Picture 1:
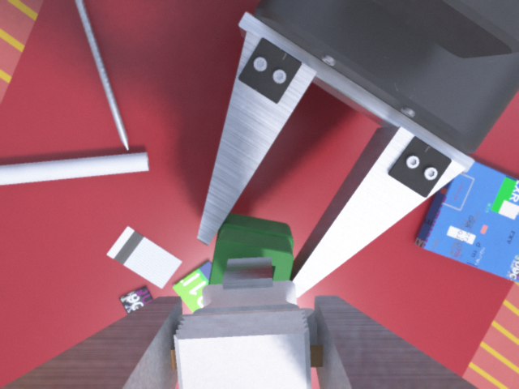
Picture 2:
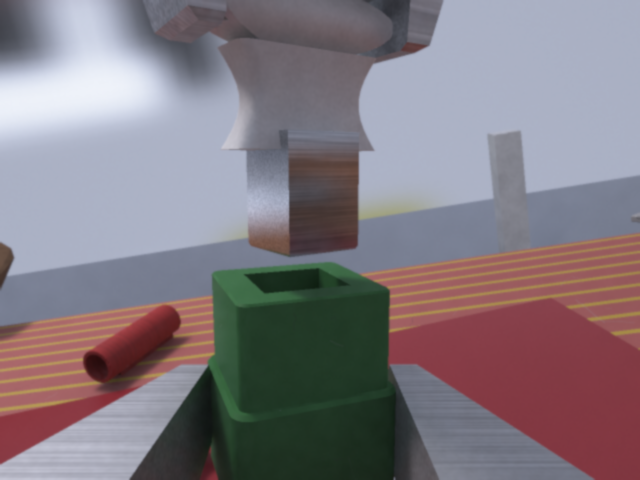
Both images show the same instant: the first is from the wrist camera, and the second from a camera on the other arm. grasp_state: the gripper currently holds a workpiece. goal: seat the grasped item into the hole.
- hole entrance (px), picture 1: [248, 283]
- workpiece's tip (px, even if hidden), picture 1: [251, 277]
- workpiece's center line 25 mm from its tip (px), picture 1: [248, 309]
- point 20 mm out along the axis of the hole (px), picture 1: [246, 307]
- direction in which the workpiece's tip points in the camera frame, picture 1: [0.01, -0.16, 0.99]
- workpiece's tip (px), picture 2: [302, 247]
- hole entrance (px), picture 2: [294, 279]
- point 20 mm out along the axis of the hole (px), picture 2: [293, 175]
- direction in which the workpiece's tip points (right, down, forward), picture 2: [0.00, 0.99, 0.15]
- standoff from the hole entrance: 7.1 mm
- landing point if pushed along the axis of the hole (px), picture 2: [302, 285]
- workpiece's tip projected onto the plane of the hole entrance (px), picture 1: [251, 270]
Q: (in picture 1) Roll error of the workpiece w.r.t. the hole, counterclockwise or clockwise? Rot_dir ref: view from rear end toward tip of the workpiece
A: counterclockwise
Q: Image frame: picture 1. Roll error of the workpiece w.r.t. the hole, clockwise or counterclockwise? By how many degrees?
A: counterclockwise, 14°
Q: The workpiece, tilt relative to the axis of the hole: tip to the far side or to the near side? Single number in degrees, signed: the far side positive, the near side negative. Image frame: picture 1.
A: 0
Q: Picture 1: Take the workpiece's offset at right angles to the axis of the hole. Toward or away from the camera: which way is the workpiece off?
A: Toward the camera
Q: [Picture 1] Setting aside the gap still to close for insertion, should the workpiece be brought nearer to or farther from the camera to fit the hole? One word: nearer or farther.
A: farther
